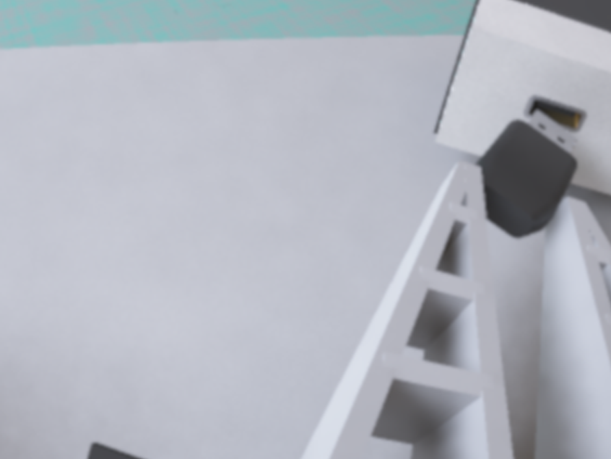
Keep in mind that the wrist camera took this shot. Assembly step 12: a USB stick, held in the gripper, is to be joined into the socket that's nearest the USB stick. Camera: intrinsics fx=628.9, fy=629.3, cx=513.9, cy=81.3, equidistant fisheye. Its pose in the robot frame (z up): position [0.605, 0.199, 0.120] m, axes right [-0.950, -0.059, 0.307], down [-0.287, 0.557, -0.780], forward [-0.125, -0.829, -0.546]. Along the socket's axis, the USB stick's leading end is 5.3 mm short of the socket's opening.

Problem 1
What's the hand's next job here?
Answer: Tilt the USB stick's tail end 13.2 degrees to the right and 13.0 degrees away from the viewer, pivoting on its tip. Twist it 10.5 degrees anticlockwise, as seen from its tail end. Shift the USB stick 0.9 mm toward the viewer. Then push it straight in.
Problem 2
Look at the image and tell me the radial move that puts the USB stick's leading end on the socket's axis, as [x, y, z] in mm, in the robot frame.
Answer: [-0.1, 0.0, 1.0]
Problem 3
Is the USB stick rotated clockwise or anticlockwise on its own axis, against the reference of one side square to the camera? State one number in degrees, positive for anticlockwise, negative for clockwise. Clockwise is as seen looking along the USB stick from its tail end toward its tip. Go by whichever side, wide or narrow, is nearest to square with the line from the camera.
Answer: -3.0
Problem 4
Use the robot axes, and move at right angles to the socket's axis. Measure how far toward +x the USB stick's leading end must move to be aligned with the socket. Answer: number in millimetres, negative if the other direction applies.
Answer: -0.1
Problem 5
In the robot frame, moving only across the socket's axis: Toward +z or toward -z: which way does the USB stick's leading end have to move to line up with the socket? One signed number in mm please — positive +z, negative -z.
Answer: +1.0
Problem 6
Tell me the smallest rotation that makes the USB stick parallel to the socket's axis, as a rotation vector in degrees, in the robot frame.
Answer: [-8, 0, 16]
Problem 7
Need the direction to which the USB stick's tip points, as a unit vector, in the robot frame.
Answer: [-0.31, -0.94, -0.14]
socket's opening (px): [555, 114]
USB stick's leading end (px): [552, 130]
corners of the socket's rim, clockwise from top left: [534, 98], [583, 114], [575, 129], [527, 114]
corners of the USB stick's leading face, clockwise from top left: [536, 109], [578, 138], [568, 151], [527, 122]
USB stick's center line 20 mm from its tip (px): [528, 168]
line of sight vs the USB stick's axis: 27.9 degrees
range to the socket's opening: 15.3 cm
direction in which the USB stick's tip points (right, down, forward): [0.31, -0.32, 0.89]
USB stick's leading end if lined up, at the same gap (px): [554, 127]
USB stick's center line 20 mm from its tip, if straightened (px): [549, 188]
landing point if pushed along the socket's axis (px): [553, 117]
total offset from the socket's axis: 1.0 mm
